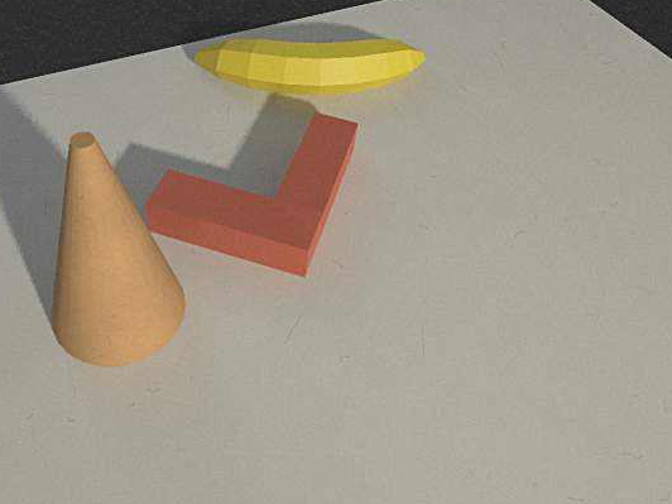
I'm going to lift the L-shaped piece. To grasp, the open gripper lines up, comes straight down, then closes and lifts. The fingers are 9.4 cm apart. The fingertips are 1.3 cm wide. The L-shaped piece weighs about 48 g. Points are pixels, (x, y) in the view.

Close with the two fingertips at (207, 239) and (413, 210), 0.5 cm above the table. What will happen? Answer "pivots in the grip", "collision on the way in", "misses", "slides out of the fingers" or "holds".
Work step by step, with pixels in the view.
Way in: a finger hits the L-shaped piece at (204, 221).
Answer: collision on the way in
